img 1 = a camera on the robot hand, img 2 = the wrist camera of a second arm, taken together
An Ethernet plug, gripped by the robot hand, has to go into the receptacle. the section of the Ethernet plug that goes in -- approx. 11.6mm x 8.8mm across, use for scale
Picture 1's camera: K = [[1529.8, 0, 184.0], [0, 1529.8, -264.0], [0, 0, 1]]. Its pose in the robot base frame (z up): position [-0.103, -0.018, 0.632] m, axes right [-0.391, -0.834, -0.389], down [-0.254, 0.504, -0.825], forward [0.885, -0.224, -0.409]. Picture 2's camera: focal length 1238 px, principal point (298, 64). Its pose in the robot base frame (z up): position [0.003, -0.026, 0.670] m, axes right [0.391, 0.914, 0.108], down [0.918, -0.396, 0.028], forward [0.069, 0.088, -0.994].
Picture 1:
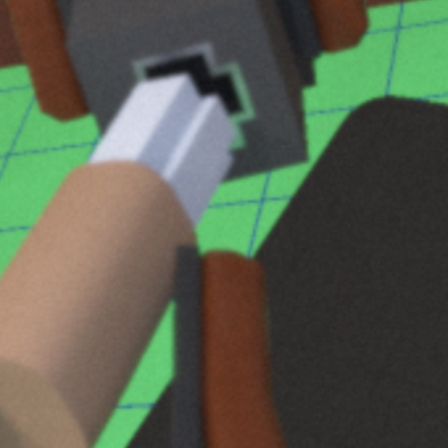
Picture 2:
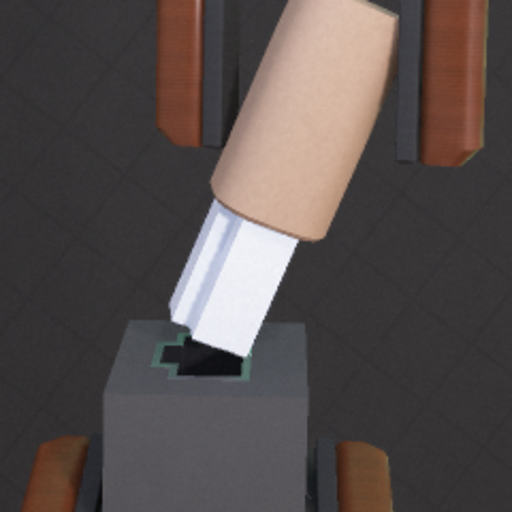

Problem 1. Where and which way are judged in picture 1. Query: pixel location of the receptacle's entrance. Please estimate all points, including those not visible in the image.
(189, 104)

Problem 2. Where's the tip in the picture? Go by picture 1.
(186, 120)

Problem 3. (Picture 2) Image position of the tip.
(213, 328)

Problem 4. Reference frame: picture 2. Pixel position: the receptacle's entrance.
(212, 355)

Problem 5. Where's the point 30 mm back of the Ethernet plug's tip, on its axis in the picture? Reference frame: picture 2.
(317, 92)

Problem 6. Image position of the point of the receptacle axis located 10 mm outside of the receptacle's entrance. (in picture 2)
(213, 272)

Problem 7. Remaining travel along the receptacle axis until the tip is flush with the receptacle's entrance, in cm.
0.3 cm

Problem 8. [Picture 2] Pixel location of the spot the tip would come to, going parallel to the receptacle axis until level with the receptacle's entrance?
(213, 356)

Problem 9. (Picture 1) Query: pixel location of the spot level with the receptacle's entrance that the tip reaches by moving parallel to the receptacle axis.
(187, 103)

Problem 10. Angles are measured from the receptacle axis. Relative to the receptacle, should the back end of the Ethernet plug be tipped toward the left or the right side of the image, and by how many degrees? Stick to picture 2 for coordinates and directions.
Toward the left side, 22 degrees

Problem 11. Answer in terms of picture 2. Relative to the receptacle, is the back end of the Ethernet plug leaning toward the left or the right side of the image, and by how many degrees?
Toward the right side, 22 degrees

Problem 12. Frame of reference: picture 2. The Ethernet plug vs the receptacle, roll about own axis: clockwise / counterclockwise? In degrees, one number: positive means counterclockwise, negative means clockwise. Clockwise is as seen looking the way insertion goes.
9

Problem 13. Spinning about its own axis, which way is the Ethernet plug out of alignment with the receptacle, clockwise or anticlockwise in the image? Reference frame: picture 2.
It's out anticlockwise.

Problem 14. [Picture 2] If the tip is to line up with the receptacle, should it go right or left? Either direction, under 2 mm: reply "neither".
neither
